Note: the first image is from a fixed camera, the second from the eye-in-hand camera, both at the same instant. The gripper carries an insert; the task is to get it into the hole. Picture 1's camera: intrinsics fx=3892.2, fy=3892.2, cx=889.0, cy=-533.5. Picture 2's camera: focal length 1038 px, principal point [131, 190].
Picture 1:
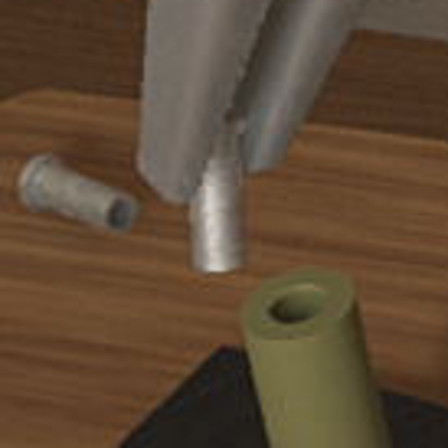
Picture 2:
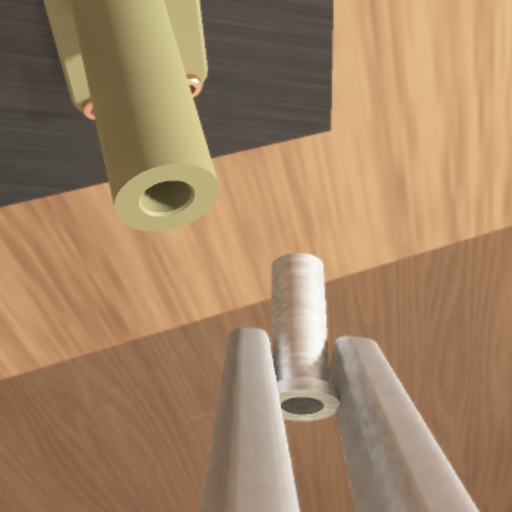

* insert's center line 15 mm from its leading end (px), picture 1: [214, 174]
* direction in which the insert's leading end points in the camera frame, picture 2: [0.06, -0.82, 0.57]

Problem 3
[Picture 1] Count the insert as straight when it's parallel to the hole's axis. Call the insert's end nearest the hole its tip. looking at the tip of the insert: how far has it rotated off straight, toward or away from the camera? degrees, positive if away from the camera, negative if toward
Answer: -11°

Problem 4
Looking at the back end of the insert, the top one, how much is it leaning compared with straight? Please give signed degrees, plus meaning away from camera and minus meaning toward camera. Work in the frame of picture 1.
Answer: +11°
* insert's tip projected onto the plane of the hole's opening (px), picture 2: [262, 164]
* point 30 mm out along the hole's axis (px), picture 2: [202, 338]
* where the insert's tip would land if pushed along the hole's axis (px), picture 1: [248, 373]
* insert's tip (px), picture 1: [220, 261]

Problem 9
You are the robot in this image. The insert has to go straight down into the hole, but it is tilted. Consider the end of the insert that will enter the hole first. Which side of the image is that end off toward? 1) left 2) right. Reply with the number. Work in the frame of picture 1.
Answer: 1

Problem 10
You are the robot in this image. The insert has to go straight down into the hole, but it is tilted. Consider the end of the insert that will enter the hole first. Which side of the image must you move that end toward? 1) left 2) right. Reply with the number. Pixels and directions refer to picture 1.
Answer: 2
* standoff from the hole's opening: 2.28 cm
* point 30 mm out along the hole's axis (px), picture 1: [263, 157]

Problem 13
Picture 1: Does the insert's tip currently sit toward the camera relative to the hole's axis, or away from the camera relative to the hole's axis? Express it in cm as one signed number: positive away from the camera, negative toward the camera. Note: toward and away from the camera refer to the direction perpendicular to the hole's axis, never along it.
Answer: -1.54

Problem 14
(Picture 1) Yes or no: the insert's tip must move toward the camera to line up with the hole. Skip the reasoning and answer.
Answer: no
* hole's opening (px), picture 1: [297, 303]
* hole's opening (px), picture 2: [166, 198]
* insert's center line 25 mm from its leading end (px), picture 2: [302, 405]
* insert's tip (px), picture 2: [297, 266]

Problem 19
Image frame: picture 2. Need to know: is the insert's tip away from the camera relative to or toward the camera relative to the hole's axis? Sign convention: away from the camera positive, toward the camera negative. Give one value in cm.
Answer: -0.18
